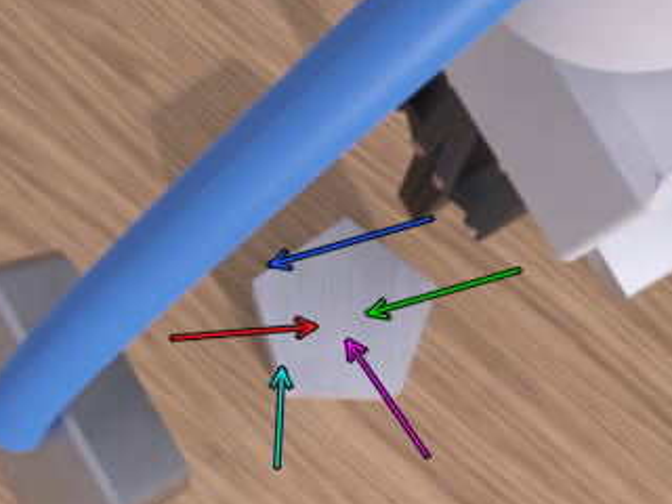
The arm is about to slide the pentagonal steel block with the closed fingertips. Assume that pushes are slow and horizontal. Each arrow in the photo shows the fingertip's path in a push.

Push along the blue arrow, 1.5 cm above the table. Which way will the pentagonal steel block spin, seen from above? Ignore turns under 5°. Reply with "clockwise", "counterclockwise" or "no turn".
counterclockwise
